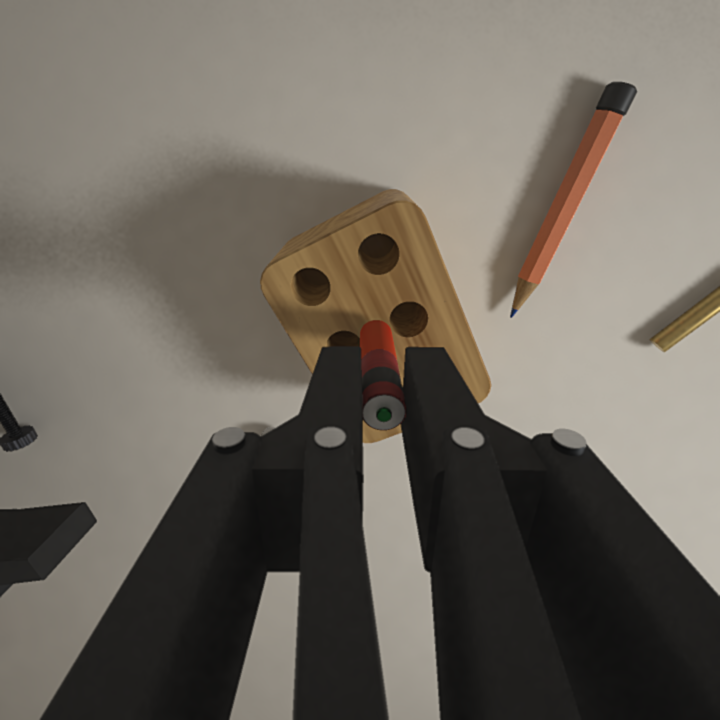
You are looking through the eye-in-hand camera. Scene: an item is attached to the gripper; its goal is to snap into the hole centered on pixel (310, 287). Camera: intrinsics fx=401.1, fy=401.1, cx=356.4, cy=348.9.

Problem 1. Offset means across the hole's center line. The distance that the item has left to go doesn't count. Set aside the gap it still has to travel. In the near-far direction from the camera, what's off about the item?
It's too far from the camera.
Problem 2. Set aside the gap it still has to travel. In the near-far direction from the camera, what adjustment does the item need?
Move it nearer the camera.
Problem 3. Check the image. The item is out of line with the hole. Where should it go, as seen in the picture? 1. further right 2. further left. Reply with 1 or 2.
2
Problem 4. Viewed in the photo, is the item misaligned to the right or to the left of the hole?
Right
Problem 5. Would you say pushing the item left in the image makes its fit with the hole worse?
No
